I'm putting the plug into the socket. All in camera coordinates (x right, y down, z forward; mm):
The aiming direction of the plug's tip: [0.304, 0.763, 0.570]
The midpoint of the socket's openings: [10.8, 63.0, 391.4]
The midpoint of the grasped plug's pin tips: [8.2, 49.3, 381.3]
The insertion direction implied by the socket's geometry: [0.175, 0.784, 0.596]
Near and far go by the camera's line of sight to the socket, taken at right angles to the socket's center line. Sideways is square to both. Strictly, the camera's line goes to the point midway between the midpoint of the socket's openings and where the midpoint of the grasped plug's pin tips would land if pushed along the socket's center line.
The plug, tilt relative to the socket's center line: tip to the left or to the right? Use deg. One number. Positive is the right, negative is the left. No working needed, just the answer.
8
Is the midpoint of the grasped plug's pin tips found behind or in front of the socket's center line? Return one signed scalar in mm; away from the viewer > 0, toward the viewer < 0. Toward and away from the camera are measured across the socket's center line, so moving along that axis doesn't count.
0.2
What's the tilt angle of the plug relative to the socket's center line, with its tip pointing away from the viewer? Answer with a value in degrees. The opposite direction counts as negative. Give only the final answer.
-2
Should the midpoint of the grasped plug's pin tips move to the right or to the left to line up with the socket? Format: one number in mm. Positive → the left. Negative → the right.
0.5
